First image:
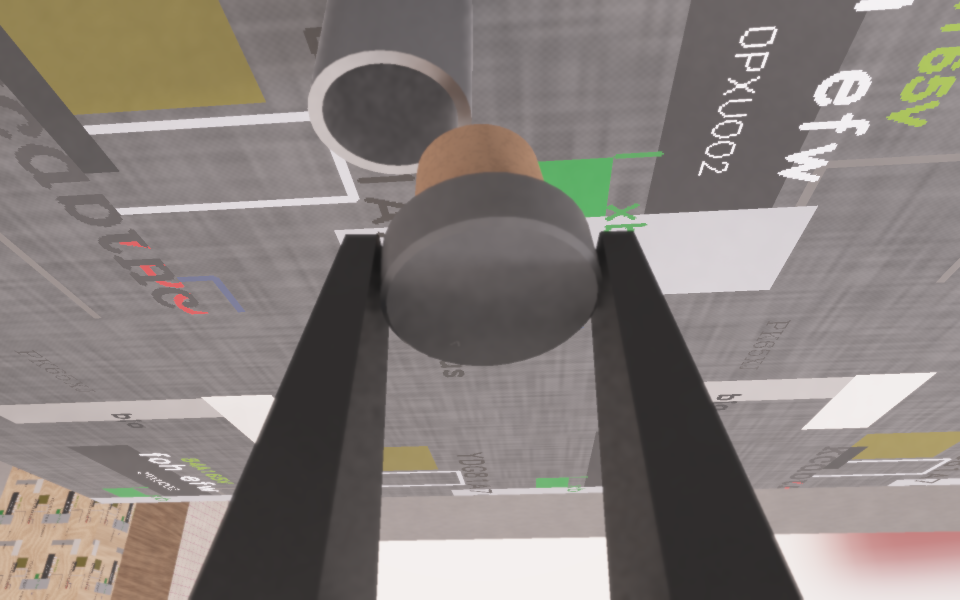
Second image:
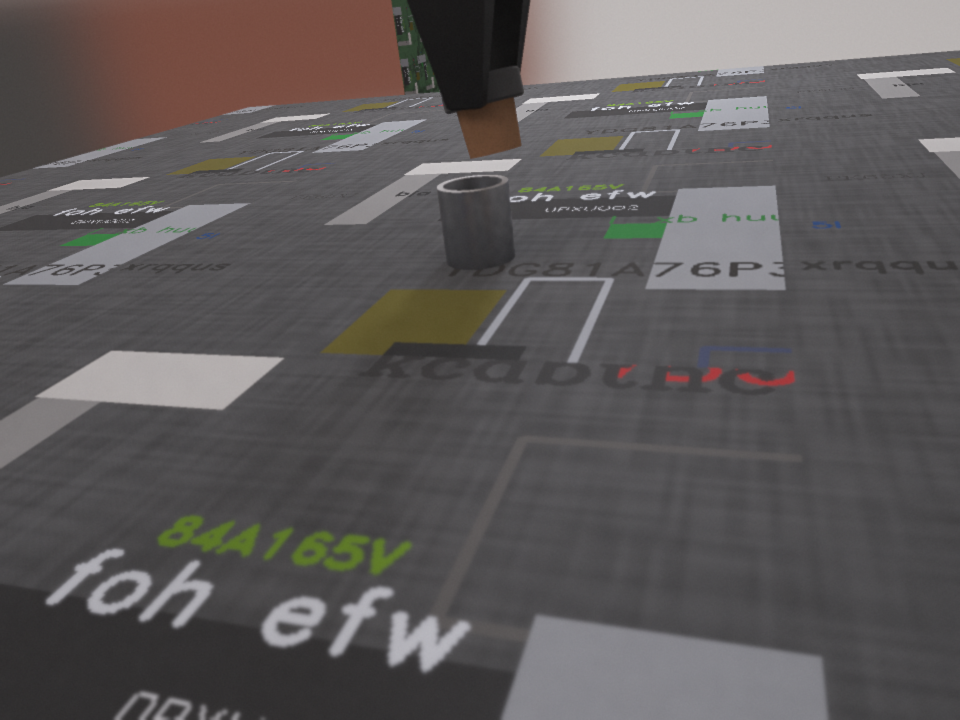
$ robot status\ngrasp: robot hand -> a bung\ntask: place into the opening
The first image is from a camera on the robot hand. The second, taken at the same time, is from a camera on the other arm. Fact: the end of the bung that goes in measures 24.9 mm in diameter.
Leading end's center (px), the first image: [477, 176]
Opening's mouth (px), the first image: [390, 119]
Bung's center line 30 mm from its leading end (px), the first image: [491, 295]
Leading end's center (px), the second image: [495, 152]
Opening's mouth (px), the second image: [472, 183]
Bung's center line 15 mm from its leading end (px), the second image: [487, 117]
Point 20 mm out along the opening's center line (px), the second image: [467, 135]
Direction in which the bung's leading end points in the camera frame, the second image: [0.24, 0.93, 0.29]
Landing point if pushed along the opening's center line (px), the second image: [498, 173]
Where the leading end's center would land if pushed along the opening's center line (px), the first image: [477, 139]
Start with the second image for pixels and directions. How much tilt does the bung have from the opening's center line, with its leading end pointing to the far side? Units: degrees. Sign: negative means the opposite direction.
-8
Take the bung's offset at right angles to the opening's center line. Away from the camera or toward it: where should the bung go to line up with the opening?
Toward it
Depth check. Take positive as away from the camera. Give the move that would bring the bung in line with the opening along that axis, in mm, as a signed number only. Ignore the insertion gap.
-13.0
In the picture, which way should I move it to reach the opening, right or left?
left
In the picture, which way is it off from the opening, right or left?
right
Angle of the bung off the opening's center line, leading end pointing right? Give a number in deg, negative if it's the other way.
7
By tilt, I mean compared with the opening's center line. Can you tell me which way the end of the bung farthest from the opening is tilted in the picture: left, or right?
Left
